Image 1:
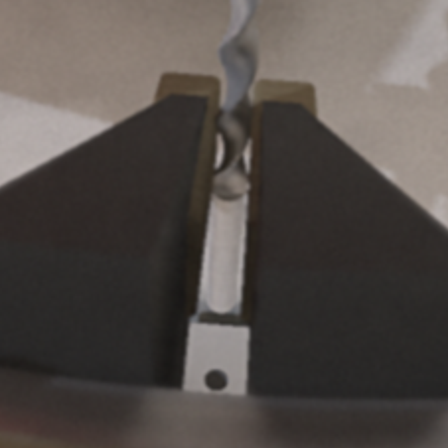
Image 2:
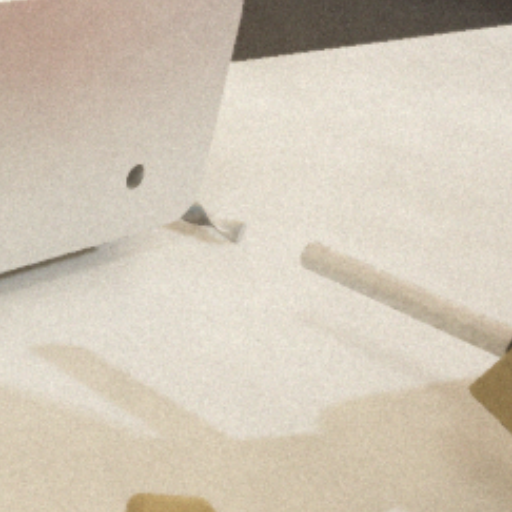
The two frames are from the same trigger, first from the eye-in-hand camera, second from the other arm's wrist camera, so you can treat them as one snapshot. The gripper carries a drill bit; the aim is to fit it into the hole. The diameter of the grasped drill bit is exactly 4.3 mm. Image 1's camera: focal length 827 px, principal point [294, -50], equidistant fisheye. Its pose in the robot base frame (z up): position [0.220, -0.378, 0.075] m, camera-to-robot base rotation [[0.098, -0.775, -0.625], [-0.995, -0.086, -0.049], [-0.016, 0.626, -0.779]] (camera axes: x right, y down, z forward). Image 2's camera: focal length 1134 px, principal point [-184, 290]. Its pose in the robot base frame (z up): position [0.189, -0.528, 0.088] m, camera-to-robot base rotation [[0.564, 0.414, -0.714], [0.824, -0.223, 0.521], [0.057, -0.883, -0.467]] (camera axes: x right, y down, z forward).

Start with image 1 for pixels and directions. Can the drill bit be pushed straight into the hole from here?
Yes. It's lined up and straight, so push it straight in.
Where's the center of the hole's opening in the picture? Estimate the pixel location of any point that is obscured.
[216, 380]
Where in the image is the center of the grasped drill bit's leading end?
[221, 301]
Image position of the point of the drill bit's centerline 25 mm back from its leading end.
[226, 213]
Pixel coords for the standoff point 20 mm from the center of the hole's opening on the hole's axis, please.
[218, 337]
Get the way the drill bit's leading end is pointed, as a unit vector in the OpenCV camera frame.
[-0.10, 0.77, 0.62]
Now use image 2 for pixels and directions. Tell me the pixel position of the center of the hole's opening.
[135, 176]
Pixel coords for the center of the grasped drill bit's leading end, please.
[307, 253]
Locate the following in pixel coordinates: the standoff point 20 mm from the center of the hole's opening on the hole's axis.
[231, 220]
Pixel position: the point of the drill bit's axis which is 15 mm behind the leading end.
[400, 295]
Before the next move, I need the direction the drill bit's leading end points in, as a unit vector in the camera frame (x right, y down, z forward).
[-0.56, -0.41, 0.72]
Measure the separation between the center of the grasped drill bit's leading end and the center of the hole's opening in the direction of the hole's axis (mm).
33.7
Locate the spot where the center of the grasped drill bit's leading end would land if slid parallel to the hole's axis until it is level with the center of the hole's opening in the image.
[135, 176]
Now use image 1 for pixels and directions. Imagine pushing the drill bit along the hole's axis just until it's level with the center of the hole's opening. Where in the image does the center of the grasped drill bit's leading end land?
[216, 380]
